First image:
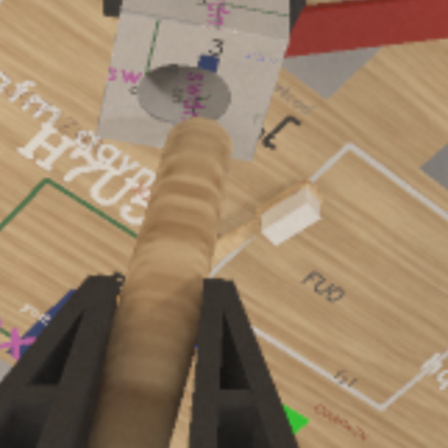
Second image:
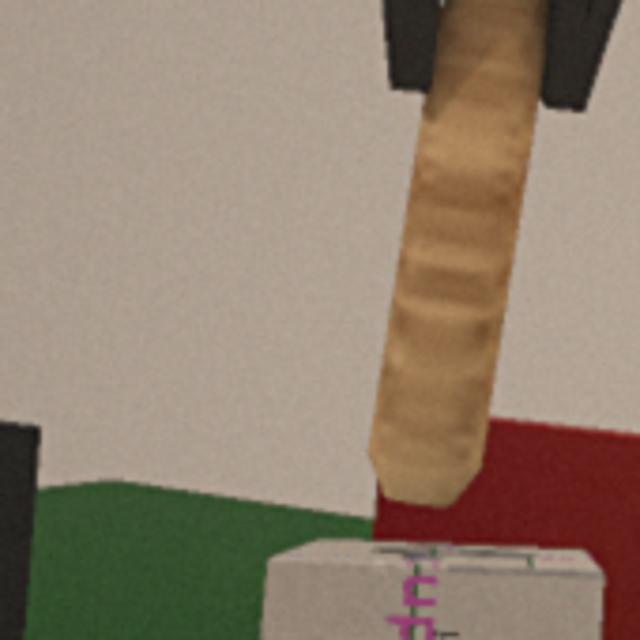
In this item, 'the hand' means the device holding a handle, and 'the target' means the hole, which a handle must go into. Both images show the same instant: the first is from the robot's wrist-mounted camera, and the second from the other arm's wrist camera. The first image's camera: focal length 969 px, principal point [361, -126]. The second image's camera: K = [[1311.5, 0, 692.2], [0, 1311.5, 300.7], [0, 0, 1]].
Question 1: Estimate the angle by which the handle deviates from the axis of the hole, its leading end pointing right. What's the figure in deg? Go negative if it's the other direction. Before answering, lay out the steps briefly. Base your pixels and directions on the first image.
Leading end at [203, 130]
50 mm back along its center line: [150, 355]
If it were straight, that would be at [174, 399]
The difference has a component of 29.3 px left
At about 7.81 px/mm, that's 29.3 / 7.81 = 3.8 mm
Its rear end leans asin(3.8 / 50) = 4° that way, so its leading end points right
Answer: 4

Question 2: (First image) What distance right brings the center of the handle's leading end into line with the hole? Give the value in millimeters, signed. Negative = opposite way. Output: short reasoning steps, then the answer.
Leading end at [203, 130], hole at [184, 95]
Gap along the axis ≈ 5.1 mm
Pushed straight in, it lands at [205, 110]
Its miss has a component of 22.6 px right
Scale that way ≈ 5.61 px/mm
Offset = 22.6 / 5.61 = 4.0 mm
Answer: -4.0

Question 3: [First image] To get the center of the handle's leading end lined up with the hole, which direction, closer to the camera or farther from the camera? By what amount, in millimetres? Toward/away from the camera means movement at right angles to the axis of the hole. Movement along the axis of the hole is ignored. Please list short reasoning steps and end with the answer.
The first image: leading end at [203, 130], hole at [184, 95]
The second image: leading end at [418, 499], hole at [455, 552]
Let g be the gap along the axis, d the offset away from the first image's camera, and s the offset to the right in the first image
s ≈ 4.0 mm
In the first image it looks 5.6 mm out along the axis: 0.66 g + 0.75 d - 0.01 s = 5.6
In the second image it looks 5.3 mm out along the axis: 1.0 g + 0.06 d = 5.3
Solving: g = 5.1 mm, d = 3.0 mm
Answer: Closer, 3.0 mm

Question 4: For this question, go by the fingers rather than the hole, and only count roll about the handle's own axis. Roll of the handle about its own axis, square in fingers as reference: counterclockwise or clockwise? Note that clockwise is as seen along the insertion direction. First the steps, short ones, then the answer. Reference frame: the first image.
Across its leading end, its midline runs from [184, 125] to [221, 134]
Square in the fingers, that would run from [183, 128] to [222, 132]
So it's rolled about 10° clockwise
Answer: Clockwise

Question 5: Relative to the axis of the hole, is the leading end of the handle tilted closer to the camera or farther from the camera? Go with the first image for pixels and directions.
Farther

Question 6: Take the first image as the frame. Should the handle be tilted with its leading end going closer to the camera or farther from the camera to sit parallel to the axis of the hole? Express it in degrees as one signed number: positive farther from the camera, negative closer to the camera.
-9
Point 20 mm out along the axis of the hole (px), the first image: [172, 179]
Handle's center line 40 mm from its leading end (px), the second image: [479, 113]
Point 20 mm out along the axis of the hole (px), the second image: [470, 354]
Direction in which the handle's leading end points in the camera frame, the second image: [-0.16, 0.99, 0.00]
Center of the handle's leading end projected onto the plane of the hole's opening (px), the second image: [414, 549]
